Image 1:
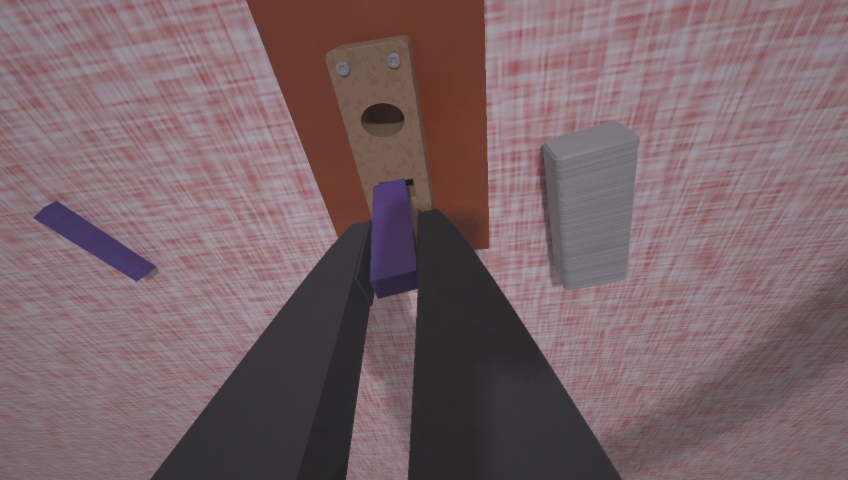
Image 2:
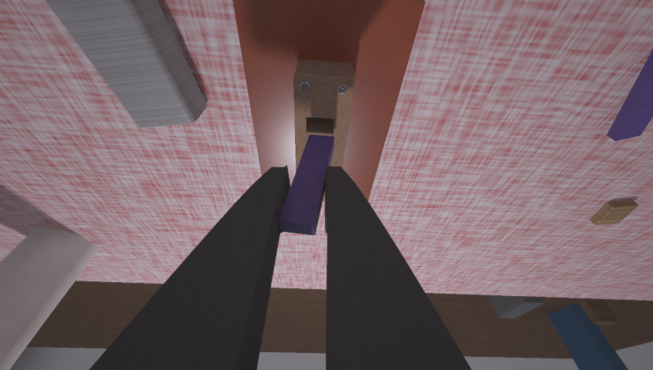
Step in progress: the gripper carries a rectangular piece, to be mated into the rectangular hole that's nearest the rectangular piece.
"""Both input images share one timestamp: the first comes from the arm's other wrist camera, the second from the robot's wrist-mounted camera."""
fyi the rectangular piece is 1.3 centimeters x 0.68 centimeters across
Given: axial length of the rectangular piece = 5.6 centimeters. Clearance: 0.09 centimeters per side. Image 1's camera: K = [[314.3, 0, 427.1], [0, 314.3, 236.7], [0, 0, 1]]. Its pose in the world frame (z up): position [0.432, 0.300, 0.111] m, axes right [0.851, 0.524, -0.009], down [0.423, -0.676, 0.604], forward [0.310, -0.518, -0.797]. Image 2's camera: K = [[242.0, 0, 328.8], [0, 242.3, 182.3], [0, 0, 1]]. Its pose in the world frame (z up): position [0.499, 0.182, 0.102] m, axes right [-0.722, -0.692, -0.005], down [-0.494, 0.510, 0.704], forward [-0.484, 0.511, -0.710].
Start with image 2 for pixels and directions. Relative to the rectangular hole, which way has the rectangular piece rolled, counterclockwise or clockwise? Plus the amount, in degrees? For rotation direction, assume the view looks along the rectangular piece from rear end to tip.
counterclockwise, 5°

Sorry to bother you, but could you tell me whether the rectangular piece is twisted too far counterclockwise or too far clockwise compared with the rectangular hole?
Counterclockwise

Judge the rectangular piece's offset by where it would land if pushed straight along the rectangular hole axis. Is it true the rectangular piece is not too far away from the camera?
No

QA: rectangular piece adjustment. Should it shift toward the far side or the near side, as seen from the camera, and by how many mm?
Near side, 4.6 mm

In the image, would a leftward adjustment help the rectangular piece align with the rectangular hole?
Yes

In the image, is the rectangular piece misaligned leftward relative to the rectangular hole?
No

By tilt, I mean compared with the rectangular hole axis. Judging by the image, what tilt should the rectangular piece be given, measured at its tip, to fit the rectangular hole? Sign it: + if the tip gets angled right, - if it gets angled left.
-8°

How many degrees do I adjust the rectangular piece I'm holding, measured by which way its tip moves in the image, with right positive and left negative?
-8°
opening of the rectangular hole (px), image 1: (397, 190)
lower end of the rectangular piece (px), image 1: (391, 189)
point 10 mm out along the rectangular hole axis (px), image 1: (395, 202)
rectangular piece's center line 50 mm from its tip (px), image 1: (396, 270)
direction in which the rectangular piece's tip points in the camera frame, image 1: [-0.12, -0.58, 0.80]
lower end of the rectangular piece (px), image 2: (321, 140)
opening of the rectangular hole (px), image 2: (320, 125)
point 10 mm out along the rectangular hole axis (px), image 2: (319, 136)
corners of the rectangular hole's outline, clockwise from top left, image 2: (306, 117), (334, 119), (333, 133), (306, 131)
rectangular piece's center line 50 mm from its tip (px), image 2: (300, 215)
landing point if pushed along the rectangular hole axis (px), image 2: (322, 133)
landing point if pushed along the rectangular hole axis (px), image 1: (392, 181)

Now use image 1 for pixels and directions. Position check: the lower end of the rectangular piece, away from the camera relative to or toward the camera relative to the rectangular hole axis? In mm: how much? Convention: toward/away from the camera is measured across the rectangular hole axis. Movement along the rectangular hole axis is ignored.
toward, 3.9 mm
